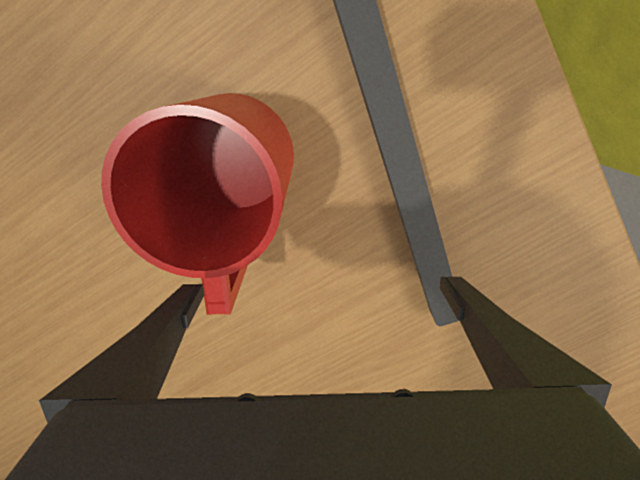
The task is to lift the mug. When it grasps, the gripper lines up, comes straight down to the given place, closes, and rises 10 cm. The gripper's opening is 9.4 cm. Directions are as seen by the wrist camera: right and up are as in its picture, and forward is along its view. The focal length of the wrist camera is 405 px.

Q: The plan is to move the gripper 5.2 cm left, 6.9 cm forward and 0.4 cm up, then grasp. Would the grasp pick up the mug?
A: Yes.

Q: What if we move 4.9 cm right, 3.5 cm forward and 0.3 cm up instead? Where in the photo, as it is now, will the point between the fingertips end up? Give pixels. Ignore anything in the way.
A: (422, 271)

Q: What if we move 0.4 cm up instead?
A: (321, 275)

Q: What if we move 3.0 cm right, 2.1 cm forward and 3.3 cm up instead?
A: (389, 206)

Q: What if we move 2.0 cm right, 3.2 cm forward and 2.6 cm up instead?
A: (364, 224)

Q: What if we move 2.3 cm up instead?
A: (321, 229)

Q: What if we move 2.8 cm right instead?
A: (391, 285)

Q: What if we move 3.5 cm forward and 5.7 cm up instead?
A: (321, 160)
